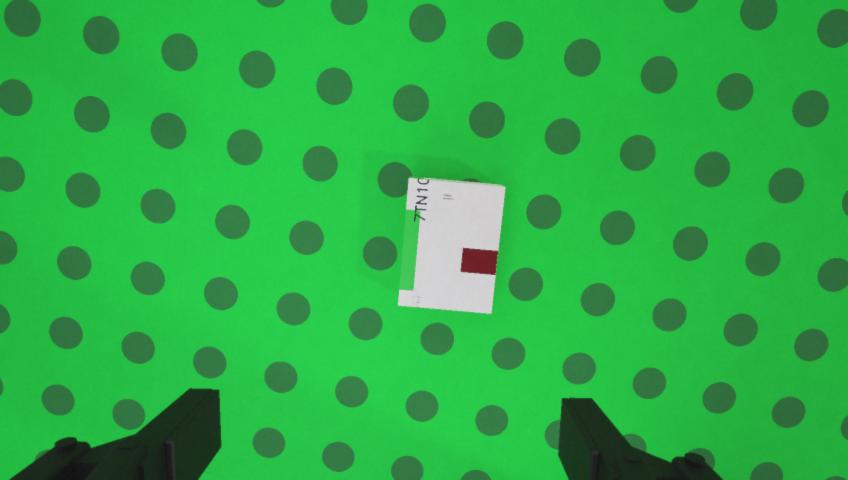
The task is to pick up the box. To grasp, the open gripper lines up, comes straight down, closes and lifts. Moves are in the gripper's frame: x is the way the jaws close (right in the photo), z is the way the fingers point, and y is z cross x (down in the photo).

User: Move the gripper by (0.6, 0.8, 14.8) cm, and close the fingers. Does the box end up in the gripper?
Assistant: No

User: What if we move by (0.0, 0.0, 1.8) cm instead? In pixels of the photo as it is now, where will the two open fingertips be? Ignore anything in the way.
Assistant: (240, 394) and (547, 401)

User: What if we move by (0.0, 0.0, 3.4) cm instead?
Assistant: (254, 375) and (538, 382)

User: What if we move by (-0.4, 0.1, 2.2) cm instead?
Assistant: (233, 389) and (533, 397)

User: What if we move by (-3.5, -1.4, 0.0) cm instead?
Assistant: (107, 372) and (450, 380)

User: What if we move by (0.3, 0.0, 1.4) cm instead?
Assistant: (243, 399) and (557, 407)

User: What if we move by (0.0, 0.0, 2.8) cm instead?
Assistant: (250, 381) and (541, 388)
